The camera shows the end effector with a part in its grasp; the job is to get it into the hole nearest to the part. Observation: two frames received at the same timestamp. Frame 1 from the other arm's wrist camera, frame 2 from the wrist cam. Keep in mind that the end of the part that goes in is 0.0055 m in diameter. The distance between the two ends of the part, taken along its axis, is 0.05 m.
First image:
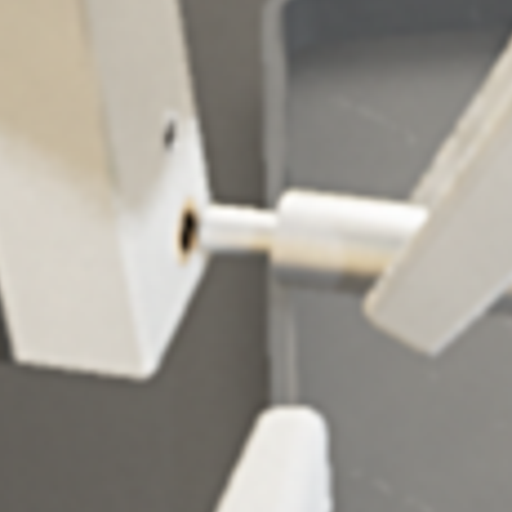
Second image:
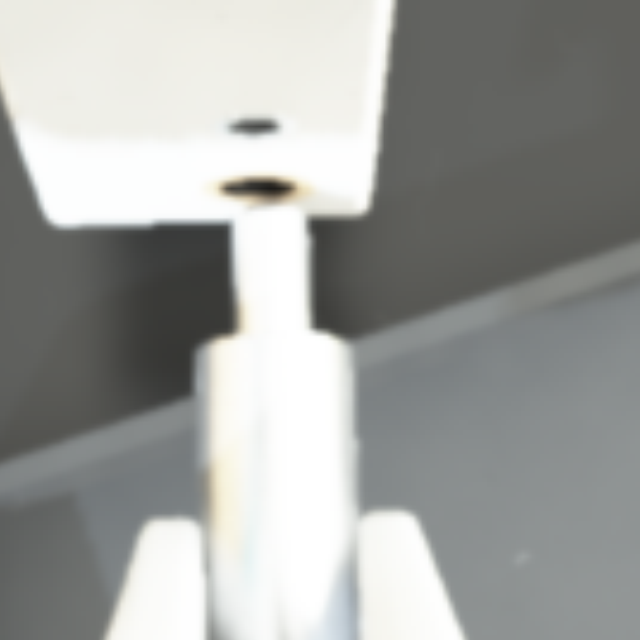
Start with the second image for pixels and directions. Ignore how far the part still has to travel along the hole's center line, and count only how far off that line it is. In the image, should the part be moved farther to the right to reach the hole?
No
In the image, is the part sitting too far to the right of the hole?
Yes
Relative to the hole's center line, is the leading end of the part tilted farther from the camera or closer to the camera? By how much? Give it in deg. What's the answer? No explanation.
0°
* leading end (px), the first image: (201, 228)
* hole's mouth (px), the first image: (186, 231)
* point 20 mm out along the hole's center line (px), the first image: (342, 250)
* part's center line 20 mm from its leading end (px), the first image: (357, 247)
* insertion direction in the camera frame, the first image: [-0.97, -0.13, 0.19]
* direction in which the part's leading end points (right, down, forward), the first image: [-0.97, -0.13, 0.19]
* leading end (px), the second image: (269, 209)
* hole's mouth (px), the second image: (257, 187)
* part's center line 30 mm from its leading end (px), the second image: (281, 604)
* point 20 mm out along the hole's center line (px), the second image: (265, 447)
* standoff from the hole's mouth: 1.7 mm
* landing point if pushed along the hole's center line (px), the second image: (268, 187)
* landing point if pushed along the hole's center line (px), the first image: (188, 226)
